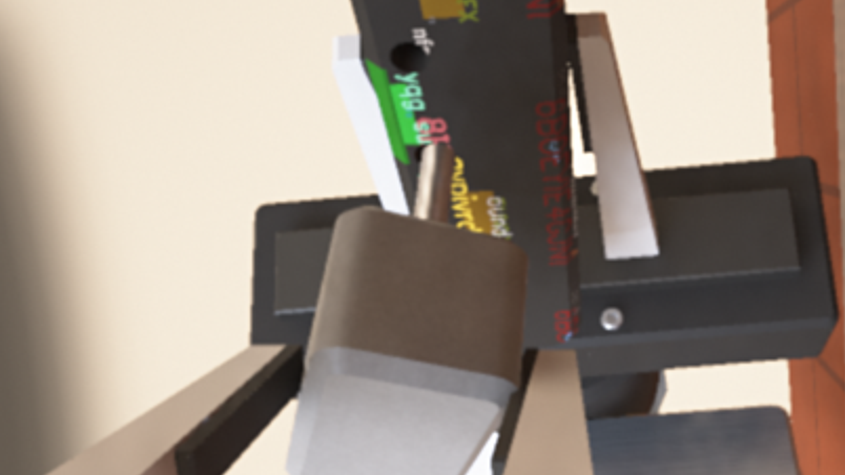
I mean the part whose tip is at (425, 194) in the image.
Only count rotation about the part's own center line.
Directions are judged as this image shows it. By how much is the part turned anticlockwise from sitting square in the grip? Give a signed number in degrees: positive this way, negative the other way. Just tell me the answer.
-21

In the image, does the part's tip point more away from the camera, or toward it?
away

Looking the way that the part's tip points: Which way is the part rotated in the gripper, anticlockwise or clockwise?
clockwise
